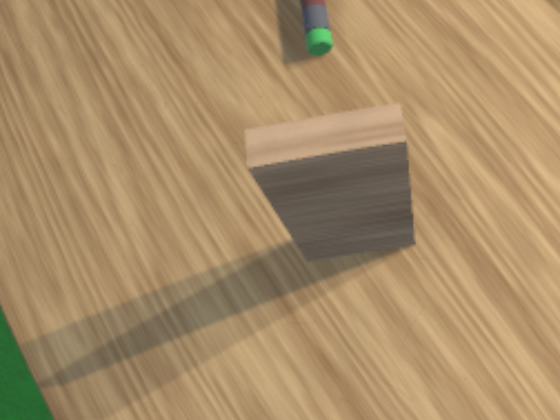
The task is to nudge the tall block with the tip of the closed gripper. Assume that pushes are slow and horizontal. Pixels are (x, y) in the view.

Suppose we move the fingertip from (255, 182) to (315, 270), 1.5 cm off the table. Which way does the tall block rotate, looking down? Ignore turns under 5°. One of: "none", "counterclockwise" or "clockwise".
counterclockwise
